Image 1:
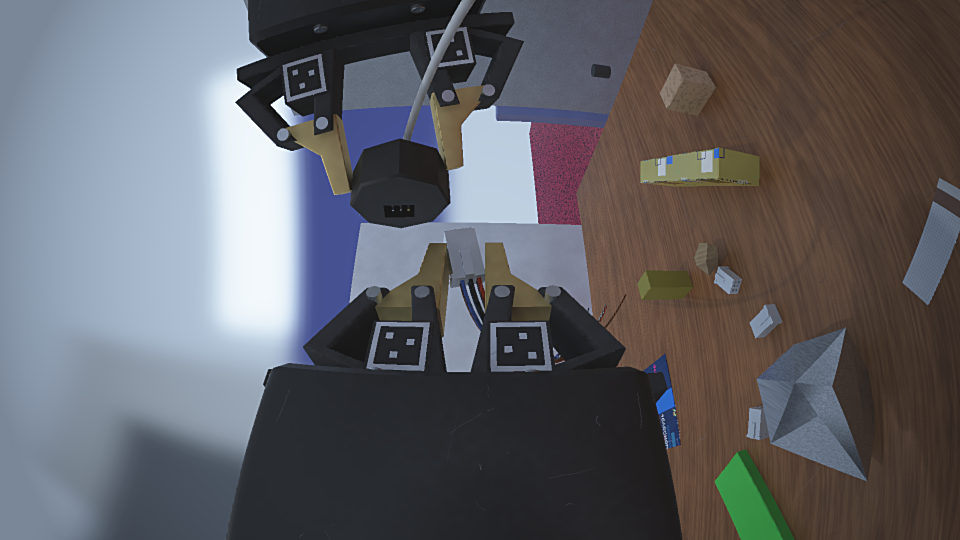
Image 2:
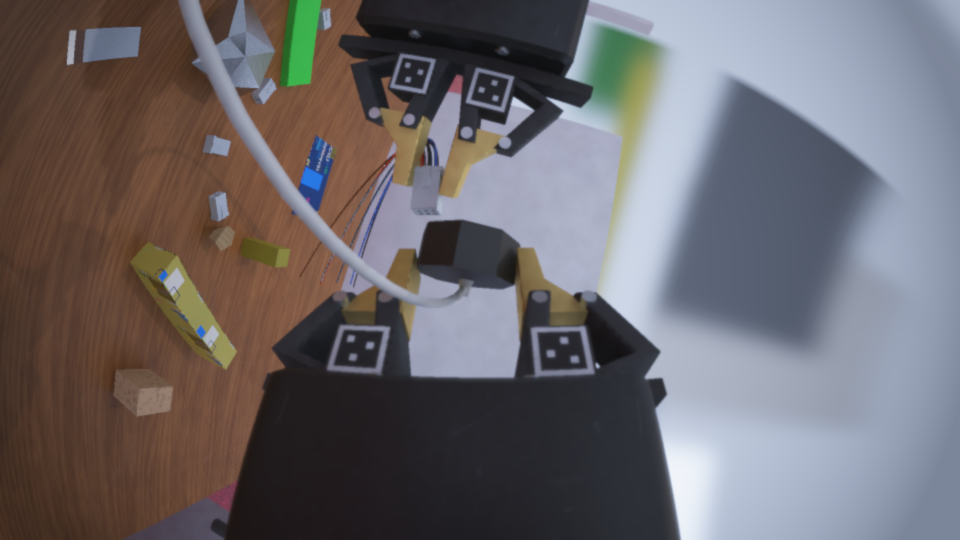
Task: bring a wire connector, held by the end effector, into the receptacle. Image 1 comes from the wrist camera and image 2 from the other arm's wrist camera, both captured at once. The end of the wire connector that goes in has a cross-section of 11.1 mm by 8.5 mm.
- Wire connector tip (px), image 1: (458, 234)
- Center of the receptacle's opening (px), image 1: (399, 211)
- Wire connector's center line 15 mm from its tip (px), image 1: (466, 271)
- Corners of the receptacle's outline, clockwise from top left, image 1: (383, 205), (414, 205), (414, 217), (385, 217)
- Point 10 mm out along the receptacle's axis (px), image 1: (399, 235)
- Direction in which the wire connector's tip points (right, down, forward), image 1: [-0.22, -0.91, 0.34]
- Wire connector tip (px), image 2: (425, 212)
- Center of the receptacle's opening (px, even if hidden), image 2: (473, 239)
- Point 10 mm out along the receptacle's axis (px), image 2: (478, 215)
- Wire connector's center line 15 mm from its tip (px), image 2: (429, 179)
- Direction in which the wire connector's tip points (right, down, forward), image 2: [-0.05, 0.98, -0.20]
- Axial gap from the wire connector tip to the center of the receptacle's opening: 10 mm
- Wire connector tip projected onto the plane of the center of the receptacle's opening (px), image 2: (421, 234)
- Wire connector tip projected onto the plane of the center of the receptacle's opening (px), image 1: (456, 212)
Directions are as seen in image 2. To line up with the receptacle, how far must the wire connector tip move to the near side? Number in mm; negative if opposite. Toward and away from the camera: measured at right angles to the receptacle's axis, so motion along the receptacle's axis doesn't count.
7
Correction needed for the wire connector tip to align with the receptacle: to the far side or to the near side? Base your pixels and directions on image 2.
Near side
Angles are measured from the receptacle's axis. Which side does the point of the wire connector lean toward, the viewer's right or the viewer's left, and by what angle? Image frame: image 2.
The viewer's right, 7°
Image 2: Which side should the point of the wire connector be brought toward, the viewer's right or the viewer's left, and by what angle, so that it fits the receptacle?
The viewer's left, 7°
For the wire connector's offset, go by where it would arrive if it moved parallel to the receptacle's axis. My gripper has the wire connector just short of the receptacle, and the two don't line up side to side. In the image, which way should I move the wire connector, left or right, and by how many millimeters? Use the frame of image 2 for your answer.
Right, 21 mm
